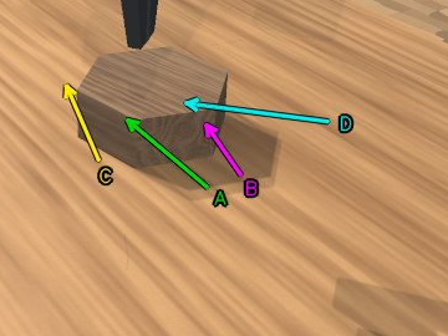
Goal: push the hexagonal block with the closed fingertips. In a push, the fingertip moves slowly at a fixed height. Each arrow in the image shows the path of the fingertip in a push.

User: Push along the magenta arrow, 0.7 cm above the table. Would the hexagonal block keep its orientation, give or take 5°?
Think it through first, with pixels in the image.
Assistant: The push goes from (240, 174) to (206, 125).
In the image, it goes mostly up.
The center of mass is at (153, 103). Projected to the push's height, it's at (153, 112).
The push's line passes right of the center of mass.
Pushing up, right of the center of mass, turns it counterclockwise.
Answer: No
